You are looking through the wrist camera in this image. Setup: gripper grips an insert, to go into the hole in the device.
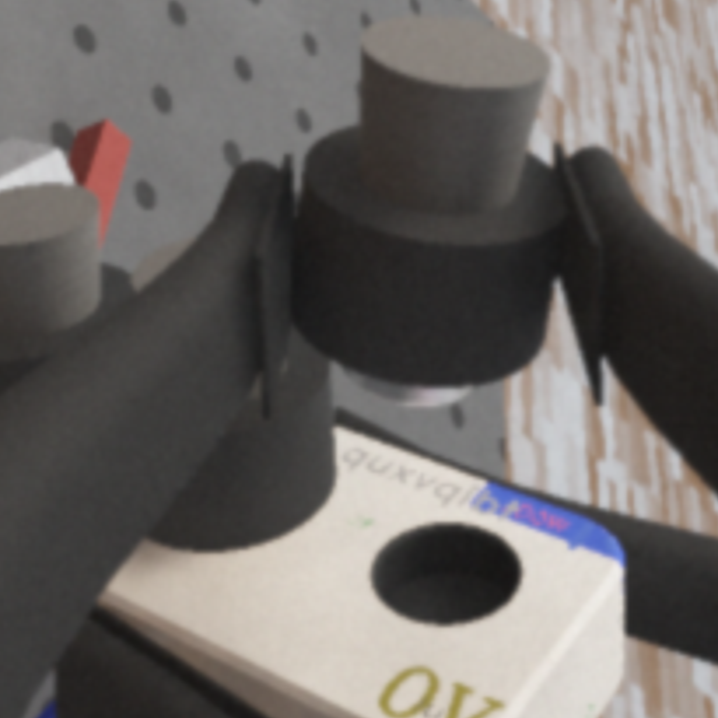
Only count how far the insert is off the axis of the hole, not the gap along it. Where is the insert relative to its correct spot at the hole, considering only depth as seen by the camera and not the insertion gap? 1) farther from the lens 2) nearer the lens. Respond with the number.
2
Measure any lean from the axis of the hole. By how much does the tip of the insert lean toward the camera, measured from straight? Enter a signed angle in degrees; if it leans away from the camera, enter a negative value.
-2°
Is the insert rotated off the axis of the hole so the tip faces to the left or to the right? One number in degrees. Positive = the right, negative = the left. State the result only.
-10
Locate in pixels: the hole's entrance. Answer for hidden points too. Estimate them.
[446, 571]
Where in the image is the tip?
[409, 365]
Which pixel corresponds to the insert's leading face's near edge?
[409, 406]
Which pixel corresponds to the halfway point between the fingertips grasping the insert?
[425, 214]
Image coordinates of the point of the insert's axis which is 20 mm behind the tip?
[433, 204]
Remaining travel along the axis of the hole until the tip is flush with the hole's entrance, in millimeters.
29.6 mm
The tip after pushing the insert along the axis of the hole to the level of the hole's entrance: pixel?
[419, 590]
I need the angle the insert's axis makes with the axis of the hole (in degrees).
10
